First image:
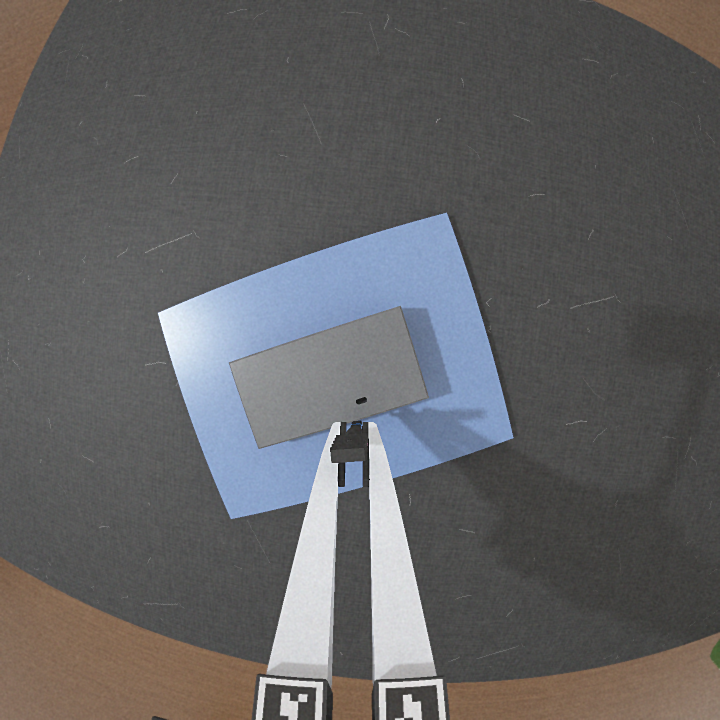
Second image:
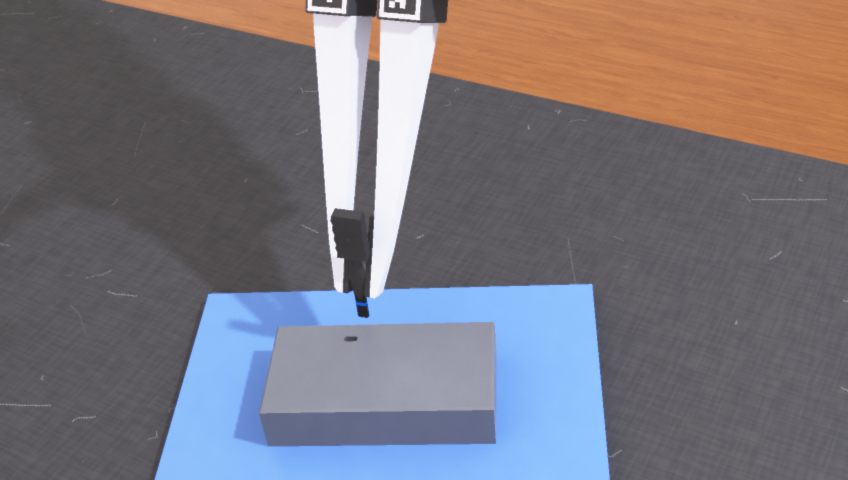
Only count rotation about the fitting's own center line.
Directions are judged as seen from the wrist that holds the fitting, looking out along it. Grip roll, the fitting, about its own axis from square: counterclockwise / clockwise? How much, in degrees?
5° counterclockwise
